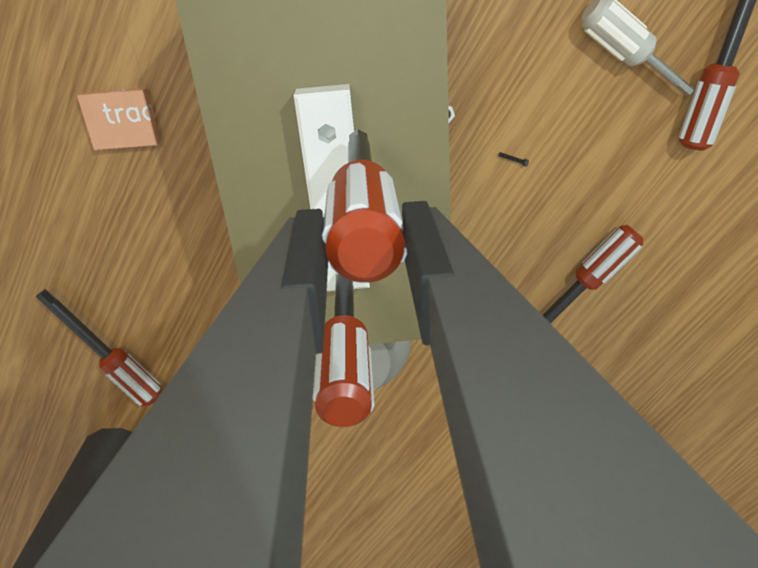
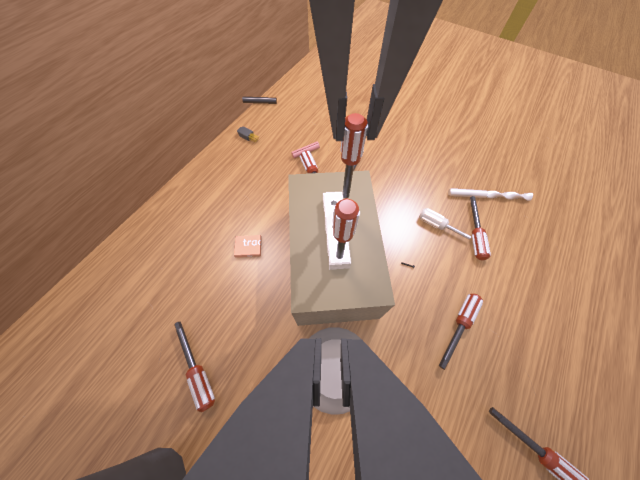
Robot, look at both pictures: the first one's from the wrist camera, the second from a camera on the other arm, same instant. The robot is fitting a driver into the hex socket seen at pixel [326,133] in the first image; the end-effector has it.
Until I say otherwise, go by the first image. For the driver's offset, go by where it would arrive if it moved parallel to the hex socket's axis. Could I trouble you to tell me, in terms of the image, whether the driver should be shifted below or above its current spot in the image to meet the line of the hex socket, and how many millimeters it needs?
Below, 1 mm
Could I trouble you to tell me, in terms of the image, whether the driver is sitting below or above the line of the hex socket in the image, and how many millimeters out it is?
Above, 1 mm
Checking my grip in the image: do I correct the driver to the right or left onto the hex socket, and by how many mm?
Left, 13 mm
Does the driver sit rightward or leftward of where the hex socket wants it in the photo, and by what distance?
Rightward, 13 mm
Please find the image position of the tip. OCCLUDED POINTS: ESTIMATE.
(358, 139)
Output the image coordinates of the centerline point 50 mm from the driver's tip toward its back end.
(360, 176)
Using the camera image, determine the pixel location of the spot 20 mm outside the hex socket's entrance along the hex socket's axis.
(325, 145)
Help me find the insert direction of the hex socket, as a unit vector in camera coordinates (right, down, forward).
[-0.05, -0.48, 0.88]
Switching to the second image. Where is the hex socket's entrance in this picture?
(333, 203)
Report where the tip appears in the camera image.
(345, 196)
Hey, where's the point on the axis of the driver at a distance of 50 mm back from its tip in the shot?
(349, 167)
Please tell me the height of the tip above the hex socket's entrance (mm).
13 mm
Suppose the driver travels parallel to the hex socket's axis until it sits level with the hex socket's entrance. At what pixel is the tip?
(344, 202)
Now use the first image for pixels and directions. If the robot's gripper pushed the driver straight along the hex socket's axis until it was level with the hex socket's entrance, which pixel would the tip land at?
(357, 131)
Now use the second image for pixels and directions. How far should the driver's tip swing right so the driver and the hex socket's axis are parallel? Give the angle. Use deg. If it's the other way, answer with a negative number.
0
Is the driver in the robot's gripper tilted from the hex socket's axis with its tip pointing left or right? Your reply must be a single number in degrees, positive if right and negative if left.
0
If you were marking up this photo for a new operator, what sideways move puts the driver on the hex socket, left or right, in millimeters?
Left, 13 mm
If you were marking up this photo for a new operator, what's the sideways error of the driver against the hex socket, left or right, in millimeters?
Right, 13 mm
